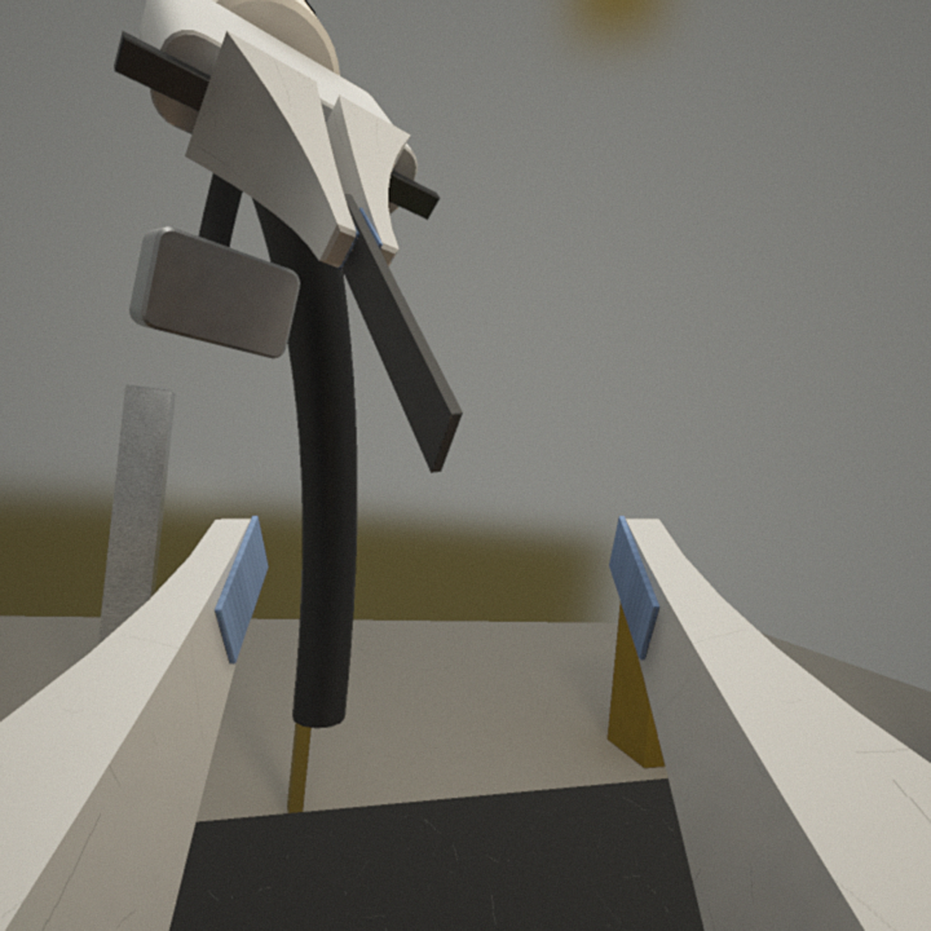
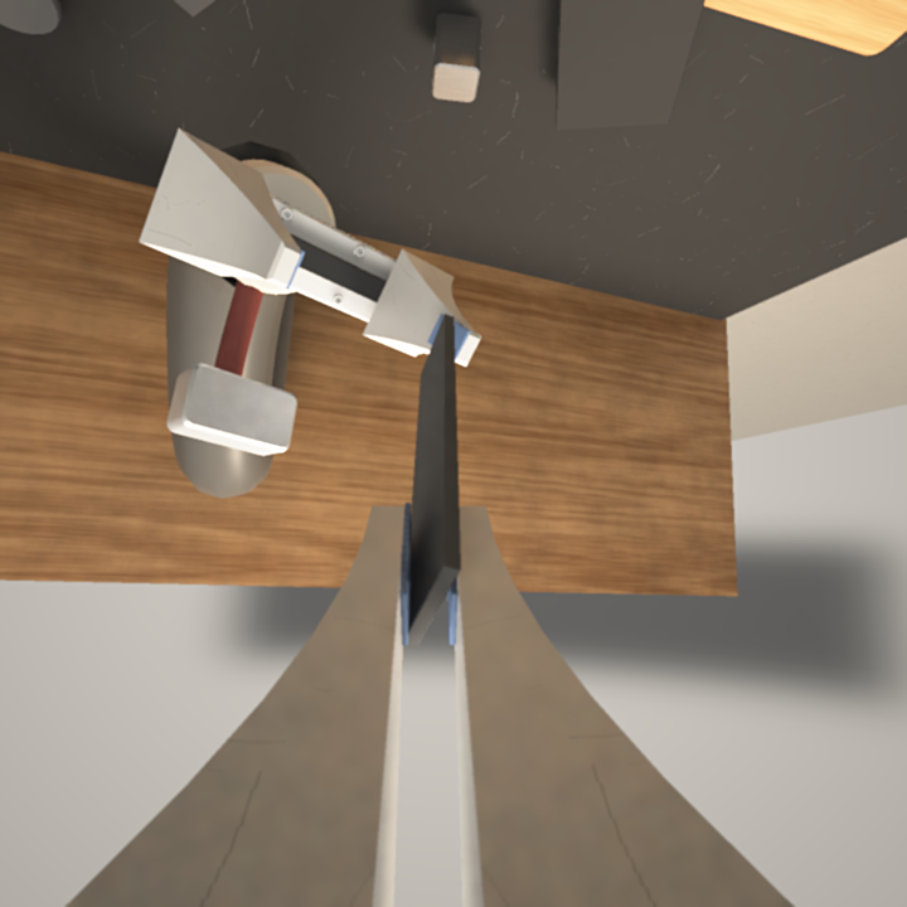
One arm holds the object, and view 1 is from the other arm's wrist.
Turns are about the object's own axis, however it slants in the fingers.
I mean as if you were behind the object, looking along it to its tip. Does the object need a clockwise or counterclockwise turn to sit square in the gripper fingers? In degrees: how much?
19.6° counterclockwise

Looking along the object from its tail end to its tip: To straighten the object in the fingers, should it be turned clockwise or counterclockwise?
Counterclockwise
